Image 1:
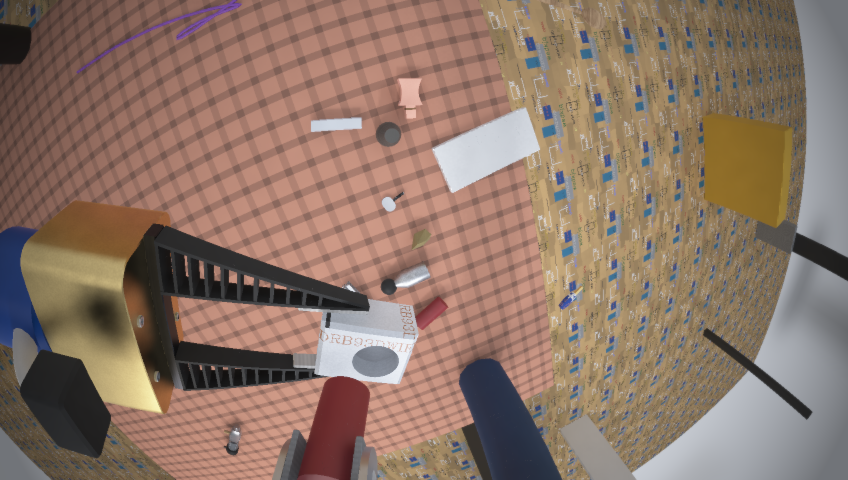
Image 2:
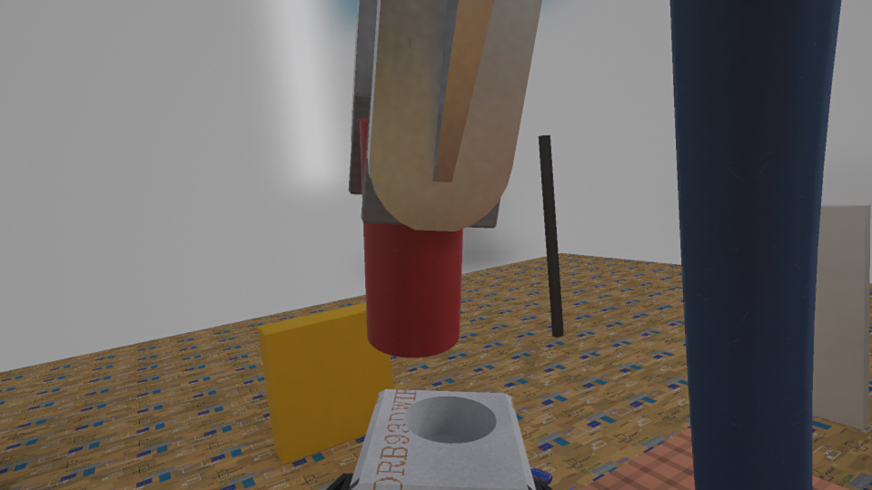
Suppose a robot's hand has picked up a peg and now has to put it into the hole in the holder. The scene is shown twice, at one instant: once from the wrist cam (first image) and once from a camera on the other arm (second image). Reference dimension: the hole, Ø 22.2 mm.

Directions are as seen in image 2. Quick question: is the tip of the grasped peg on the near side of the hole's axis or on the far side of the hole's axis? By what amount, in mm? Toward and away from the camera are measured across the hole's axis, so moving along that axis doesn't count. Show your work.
Image 2: tip at (413, 333), hole at (450, 417)
Image 1: tip at (346, 391), hole at (375, 362)
Let g be the gap along the axis, d the offset away from image 2's camera, and s the offset to the right in image 2
s ≈ -8.4 mm
In image 2 it looks 15.8 mm out along the axis: 0.88 g + 0.48 d + 0.02 s = 15.8
In image 1 it looks -12.3 mm across the axis (right is positive): 0.98 d - 0.22 s = -12.3
Solving: g = 26.0 mm, d = -14.4 mm
=> near side, 14.4 mm

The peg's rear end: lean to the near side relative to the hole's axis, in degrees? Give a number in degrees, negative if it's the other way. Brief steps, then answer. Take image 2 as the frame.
Tip at (413, 333)
20 mm back along its center line: (413, 239)
If it were straight, that would be at (414, 235)
The difference has a component of 2.6 px to the near side
At about 0.79 px/mm, that's 2.6 / 0.79 = 3.3 mm
Its rear end leans asin(3.3 / 20) = 9° that way, so its tip points to the far side
=> +9
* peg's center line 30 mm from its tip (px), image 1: (332, 456)
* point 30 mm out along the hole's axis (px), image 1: (379, 414)
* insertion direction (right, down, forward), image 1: [-0.16, -0.45, 0.88]
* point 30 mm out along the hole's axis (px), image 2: (453, 296)
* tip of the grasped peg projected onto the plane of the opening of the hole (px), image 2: (412, 451)
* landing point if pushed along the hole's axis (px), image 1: (347, 346)
